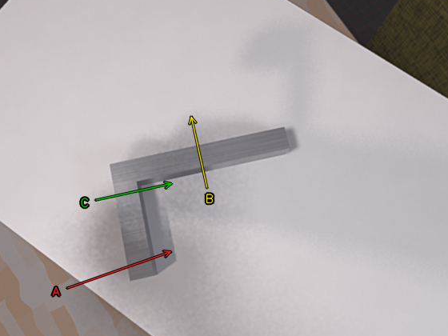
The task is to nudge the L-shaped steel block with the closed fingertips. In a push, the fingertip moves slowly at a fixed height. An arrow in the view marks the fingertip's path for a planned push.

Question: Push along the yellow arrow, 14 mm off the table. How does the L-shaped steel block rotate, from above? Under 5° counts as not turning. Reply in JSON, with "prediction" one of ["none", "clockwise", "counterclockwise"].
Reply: {"prediction": "counterclockwise"}
